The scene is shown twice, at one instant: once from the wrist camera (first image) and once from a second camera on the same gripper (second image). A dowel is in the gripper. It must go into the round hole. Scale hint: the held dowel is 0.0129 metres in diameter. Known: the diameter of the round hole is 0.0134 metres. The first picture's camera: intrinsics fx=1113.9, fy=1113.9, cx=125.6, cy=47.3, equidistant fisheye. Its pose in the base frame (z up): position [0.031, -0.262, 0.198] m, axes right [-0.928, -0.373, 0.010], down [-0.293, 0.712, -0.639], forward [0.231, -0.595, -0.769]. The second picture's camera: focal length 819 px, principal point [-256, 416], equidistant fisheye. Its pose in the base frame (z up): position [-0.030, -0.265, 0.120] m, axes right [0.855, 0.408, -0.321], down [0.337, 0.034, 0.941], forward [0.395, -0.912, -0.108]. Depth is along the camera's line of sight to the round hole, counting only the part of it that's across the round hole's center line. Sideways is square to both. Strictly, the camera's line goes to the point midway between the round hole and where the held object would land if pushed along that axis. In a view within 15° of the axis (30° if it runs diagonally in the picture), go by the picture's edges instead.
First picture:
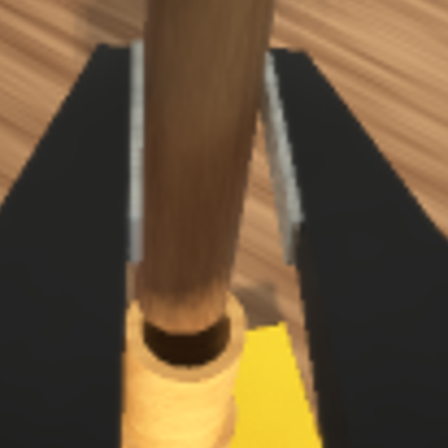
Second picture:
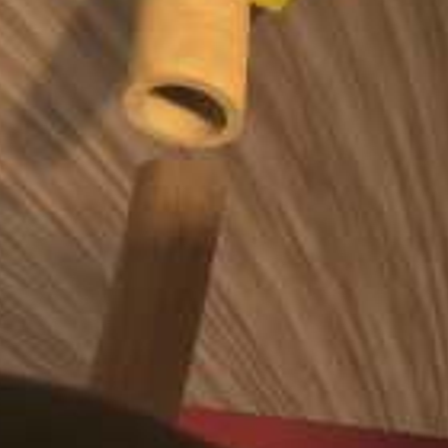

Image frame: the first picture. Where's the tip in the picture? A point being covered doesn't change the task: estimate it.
[181, 292]

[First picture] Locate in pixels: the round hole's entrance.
[186, 327]

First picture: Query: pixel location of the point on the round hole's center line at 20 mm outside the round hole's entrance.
[194, 262]

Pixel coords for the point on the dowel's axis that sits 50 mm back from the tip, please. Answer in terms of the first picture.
[206, 46]

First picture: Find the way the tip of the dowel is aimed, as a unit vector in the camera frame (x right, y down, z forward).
[-0.01, 0.68, 0.73]

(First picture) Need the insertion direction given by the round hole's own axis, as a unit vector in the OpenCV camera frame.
[-0.01, 0.64, 0.77]

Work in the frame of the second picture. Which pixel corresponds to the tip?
[180, 182]

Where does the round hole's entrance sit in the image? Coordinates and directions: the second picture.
[182, 113]

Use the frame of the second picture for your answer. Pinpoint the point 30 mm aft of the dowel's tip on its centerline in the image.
[135, 387]

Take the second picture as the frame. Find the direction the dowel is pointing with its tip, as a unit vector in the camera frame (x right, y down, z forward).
[0.33, -0.94, 0.05]

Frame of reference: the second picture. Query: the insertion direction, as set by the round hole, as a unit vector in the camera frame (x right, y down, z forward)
[0.32, -0.94, 0.11]

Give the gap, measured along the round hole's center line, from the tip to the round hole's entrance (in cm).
1.12 cm

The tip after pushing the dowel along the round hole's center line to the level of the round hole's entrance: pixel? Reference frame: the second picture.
[189, 117]

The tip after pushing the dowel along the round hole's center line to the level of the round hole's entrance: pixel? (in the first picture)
[177, 327]

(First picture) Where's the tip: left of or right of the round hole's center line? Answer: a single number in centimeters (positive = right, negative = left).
-0.12

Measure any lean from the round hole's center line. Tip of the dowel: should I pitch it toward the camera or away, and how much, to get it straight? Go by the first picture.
Away, 3.2°

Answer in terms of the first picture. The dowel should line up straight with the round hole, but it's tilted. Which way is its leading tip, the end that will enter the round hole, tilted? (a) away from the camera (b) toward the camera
b
